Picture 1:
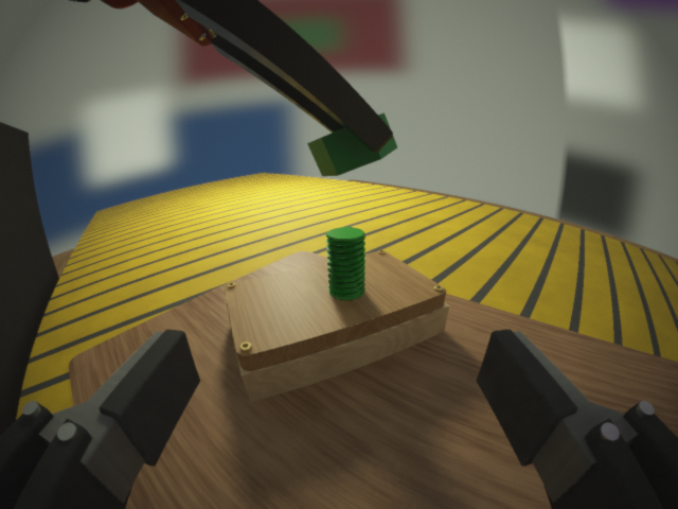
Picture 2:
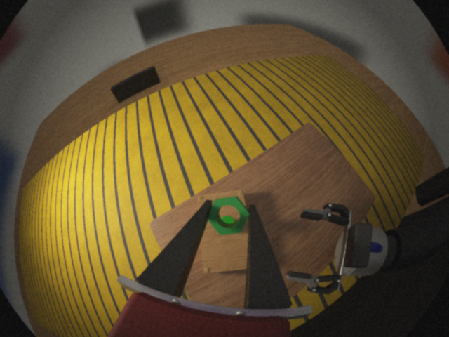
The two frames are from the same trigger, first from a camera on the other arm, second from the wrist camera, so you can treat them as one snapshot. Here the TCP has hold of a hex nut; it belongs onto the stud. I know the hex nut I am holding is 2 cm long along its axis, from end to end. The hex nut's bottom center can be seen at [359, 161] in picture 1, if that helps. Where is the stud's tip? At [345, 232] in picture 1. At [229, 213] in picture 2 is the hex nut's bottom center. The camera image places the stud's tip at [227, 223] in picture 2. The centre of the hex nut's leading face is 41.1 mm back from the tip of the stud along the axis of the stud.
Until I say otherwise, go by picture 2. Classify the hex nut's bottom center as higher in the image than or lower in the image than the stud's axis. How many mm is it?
higher, 7.2 mm

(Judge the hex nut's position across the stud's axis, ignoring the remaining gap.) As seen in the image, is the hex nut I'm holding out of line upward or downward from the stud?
upward

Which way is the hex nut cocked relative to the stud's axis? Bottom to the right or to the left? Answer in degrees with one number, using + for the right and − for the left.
5

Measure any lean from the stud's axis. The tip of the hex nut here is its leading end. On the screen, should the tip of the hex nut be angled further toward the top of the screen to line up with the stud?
No

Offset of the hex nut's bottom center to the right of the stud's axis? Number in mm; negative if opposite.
5.3

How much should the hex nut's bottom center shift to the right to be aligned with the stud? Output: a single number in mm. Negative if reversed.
-5.3
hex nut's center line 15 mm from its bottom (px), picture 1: [349, 136]
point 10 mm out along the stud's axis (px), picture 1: [345, 216]
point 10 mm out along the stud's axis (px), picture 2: [226, 222]
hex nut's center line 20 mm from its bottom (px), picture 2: [227, 216]
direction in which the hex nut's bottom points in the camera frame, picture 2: [0.16, 0.12, 0.98]
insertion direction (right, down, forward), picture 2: [0.09, 0.47, 0.88]
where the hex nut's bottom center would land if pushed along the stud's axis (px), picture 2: [230, 218]
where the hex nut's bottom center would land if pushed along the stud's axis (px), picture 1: [360, 233]

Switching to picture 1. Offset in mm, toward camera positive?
2.3 mm

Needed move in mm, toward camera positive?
-2.3 mm

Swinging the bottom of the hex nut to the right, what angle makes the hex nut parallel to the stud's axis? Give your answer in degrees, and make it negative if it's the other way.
-21

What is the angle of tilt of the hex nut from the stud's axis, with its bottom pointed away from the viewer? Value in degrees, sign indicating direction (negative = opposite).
3

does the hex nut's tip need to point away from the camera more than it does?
no
